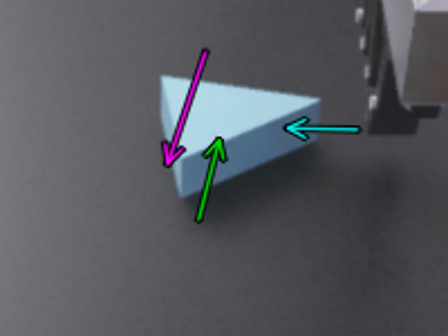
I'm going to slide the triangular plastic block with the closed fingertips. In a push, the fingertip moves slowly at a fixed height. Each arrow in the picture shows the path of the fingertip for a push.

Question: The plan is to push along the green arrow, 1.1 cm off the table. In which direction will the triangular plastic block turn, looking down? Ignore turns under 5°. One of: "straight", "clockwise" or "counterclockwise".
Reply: clockwise
